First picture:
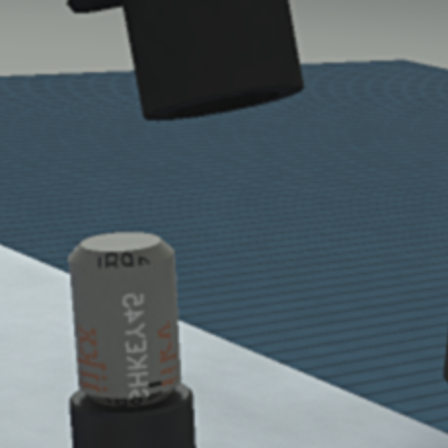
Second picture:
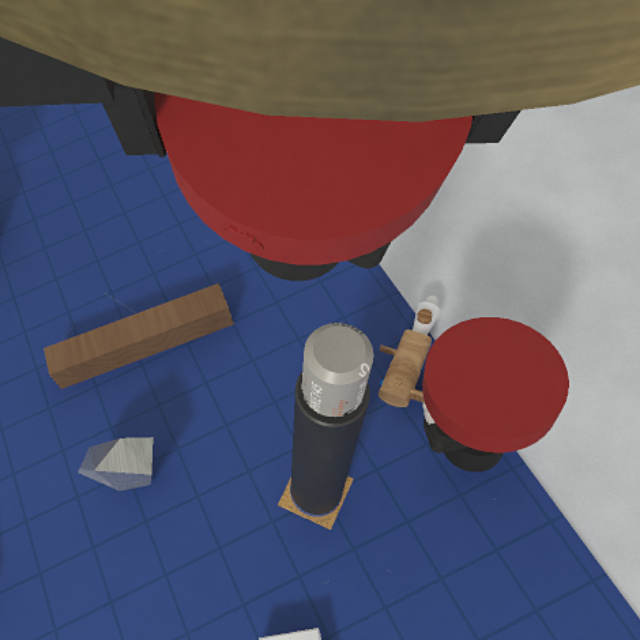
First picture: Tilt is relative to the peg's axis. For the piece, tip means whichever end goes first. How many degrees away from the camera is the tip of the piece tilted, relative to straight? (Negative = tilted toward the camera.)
-15°
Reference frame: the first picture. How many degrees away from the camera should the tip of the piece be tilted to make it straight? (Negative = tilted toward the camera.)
15°
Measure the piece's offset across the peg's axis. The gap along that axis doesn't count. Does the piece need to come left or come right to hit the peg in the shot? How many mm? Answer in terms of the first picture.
Left, 16.3 mm
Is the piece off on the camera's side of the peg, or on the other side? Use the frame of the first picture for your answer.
the camera's side
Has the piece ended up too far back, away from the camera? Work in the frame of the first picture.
No
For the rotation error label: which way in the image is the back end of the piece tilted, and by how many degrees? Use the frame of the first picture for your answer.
Left, 7°
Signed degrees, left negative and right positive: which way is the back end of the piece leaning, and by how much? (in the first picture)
-7°
